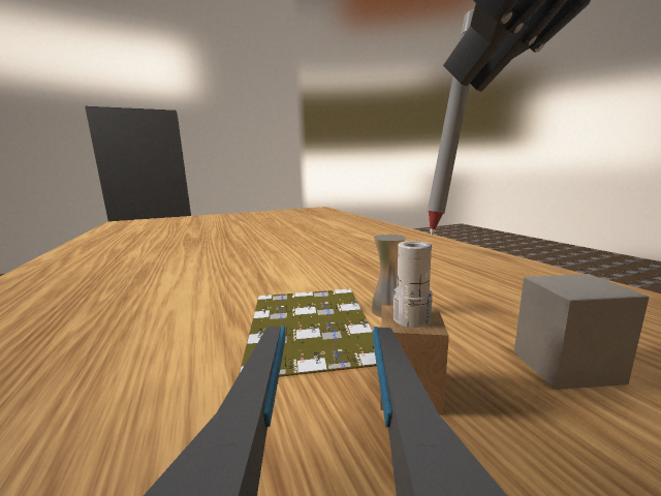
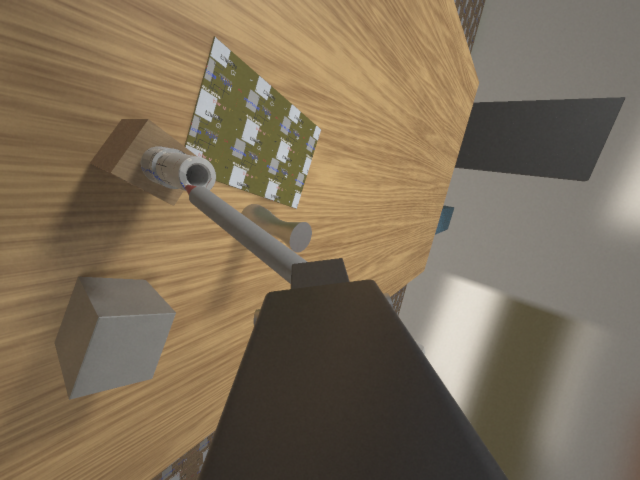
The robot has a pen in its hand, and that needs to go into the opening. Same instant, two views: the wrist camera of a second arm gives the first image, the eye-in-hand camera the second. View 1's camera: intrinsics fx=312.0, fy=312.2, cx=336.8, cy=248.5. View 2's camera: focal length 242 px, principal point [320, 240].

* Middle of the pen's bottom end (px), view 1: [431, 234]
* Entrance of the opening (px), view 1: [414, 244]
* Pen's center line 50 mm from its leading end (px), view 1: [448, 149]
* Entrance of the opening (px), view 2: [198, 176]
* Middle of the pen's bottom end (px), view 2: [184, 184]
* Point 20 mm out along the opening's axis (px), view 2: [217, 181]
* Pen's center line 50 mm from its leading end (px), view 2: [247, 233]
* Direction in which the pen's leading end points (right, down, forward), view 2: [-0.75, -0.49, 0.43]
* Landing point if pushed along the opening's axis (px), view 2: [178, 182]
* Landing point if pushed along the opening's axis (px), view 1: [430, 247]
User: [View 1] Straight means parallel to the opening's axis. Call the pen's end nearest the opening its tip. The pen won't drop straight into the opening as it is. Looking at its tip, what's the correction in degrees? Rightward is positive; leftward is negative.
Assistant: +8°
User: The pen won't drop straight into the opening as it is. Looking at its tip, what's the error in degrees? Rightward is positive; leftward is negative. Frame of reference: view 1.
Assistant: -8°
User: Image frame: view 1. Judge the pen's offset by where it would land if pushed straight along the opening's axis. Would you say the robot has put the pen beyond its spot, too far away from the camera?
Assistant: No
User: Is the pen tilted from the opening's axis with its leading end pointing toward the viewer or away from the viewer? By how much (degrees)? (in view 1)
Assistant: Toward, 12°
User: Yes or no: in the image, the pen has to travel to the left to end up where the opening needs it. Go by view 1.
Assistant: Yes
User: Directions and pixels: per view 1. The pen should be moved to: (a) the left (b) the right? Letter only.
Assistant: a
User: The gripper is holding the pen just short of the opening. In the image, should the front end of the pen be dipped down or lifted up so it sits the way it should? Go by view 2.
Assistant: down
